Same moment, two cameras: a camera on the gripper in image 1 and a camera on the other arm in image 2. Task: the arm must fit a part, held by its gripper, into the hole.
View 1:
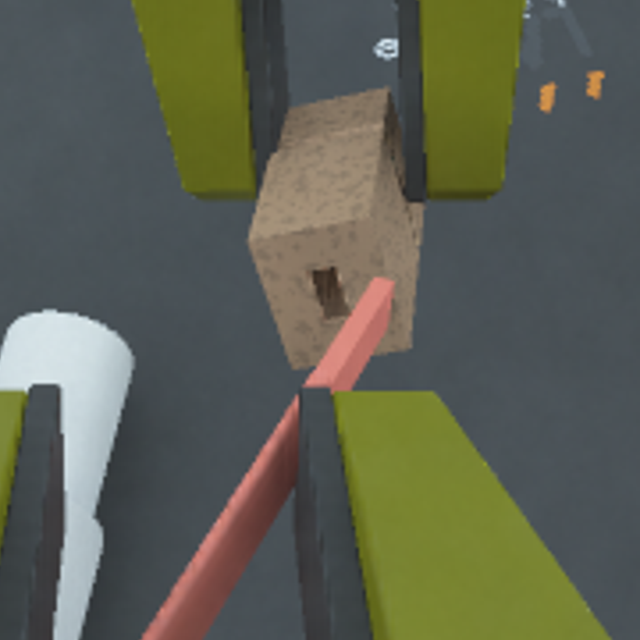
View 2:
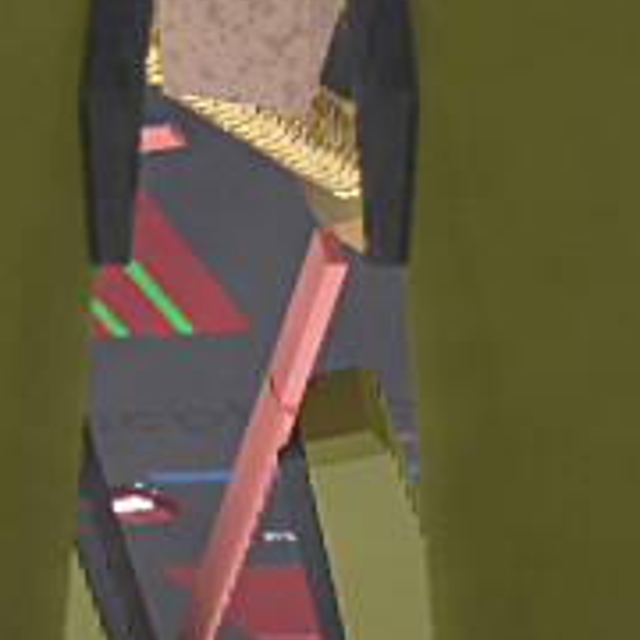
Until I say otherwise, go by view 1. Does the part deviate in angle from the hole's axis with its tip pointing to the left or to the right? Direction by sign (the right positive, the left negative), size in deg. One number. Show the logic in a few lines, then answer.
Tip at (382, 301)
30 mm back along its center line: (219, 565)
If it were straight, that would be at (341, 594)
The difference has a component of 126.1 px to the left
At about 18.42 px/mm, that's 126.1 / 18.42 = 6.8 mm
Its back end leans asin(6.8 / 30) = 13° that way, so its tip points to the right
So: 13
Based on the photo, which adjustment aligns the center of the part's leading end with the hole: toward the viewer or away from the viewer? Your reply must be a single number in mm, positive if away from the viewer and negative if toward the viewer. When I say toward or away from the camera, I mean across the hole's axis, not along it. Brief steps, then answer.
View 1: tip at (382, 301), hole at (329, 295)
View 2: tip at (331, 246), hole at (254, 48)
Let g be the gap along the axis, d the offset away from view 1's camera, and s the offset to the right in view 1
s ≈ 3.7 mm
In view 1 it looks -0.3 mm out along the axis: 0.53 g + 0.85 d - 0.02 s = -0.3
In view 2 it looks 13.3 mm out along the axis: 0.8 g - 0.59 d - 0.11 s = 13.3
Solving: g = 11.6 mm, d = -7.5 mm
So: 7.5
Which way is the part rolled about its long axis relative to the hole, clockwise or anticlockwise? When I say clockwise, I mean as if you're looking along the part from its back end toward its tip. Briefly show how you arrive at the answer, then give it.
Across its tip, its midline runs from (372, 298) to (391, 304)
Matched to the hole, that would run from (372, 302) to (391, 300)
So it's rolled about 22° clockwise
So: clockwise
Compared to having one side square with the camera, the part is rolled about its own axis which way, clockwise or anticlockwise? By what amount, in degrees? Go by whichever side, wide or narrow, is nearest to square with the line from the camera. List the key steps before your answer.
Across its tip, its midline runs from (372, 298) to (391, 304)
Square to the camera, that would run from (373, 296) to (390, 306)
So it's rolled about 19° anticlockwise
So: anticlockwise, 19°
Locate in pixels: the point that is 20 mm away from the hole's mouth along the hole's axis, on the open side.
(301, 453)
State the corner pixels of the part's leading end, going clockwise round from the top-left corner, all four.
(375, 275), (395, 280), (388, 327), (369, 321)
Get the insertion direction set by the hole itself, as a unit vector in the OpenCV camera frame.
[0.15, -0.62, 0.77]
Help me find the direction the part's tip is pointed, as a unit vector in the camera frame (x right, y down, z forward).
[0.37, -0.57, 0.74]
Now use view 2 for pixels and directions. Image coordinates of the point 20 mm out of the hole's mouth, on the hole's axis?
(255, 267)
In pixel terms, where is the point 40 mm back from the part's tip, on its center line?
(207, 602)
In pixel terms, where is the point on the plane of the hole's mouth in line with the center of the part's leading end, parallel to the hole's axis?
(335, 111)
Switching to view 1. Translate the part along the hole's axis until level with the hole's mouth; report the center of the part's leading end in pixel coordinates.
(392, 218)
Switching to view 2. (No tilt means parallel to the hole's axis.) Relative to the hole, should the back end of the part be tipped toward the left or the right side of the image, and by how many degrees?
Toward the right side, 13 degrees
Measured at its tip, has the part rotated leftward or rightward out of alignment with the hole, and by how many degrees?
Rightward, 13°
